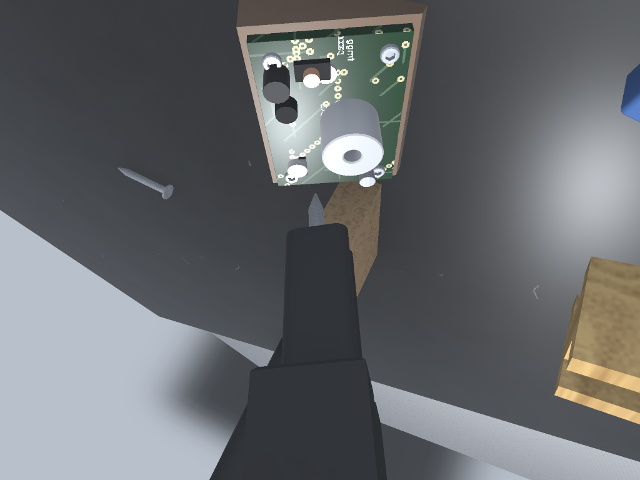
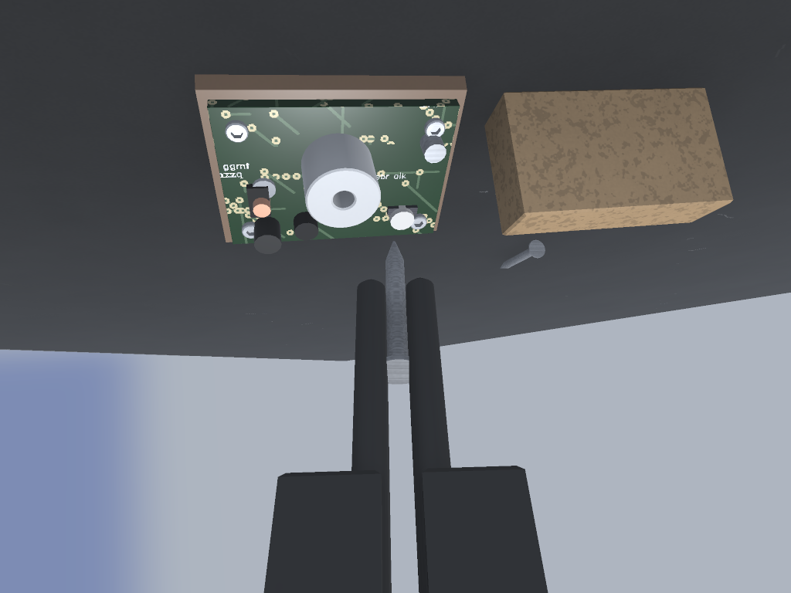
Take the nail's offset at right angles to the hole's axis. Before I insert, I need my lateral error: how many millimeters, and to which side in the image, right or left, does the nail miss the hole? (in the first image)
11.8 mm, left
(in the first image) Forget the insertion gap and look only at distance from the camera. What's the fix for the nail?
Move it toward the camera.
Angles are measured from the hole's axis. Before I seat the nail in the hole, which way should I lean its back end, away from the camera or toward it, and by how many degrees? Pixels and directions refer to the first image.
Away from the camera, by 9 degrees.
